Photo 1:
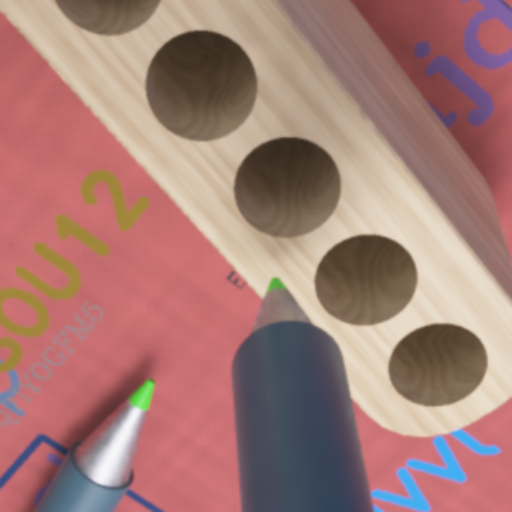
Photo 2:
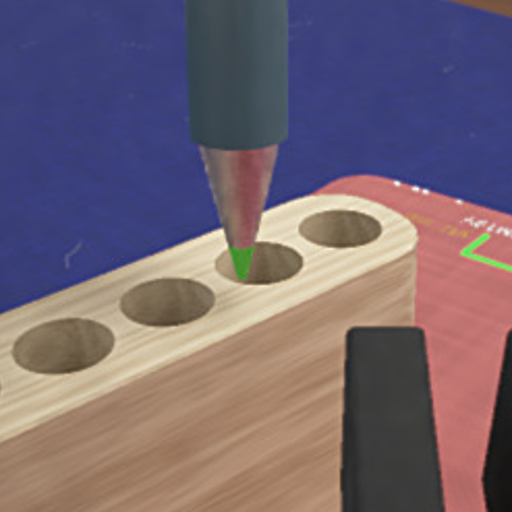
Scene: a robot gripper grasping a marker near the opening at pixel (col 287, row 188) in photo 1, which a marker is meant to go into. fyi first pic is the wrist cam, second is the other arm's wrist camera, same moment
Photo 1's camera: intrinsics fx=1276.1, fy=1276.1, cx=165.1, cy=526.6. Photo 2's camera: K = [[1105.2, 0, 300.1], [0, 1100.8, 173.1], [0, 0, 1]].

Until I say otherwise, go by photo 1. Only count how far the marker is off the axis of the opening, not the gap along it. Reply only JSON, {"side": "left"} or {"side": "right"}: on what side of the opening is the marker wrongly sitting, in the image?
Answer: {"side": "left"}
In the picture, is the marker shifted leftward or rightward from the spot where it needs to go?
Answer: It's shifted leftward.
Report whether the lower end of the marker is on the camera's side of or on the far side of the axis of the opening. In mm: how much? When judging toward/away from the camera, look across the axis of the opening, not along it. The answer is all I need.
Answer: Far side, 12 mm
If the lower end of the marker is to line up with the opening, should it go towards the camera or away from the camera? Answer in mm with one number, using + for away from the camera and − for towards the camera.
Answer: -12
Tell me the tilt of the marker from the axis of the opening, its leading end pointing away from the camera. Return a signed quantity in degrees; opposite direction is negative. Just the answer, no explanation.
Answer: 0
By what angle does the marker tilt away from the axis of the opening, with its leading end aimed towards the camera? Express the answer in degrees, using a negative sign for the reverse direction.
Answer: 0
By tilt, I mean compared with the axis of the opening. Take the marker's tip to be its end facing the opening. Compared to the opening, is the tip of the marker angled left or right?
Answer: Left.
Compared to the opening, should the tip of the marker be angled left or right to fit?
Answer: Right.
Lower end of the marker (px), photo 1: [275, 281]
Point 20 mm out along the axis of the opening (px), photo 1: [287, 252]
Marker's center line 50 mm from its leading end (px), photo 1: [303, 486]
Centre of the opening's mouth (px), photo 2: [167, 301]
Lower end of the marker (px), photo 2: [242, 277]
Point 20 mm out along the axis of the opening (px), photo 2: [160, 191]
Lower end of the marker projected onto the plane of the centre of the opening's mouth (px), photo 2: [243, 304]
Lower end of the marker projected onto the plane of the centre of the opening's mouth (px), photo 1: [275, 265]
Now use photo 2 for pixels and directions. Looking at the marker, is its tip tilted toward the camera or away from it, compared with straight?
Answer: toward
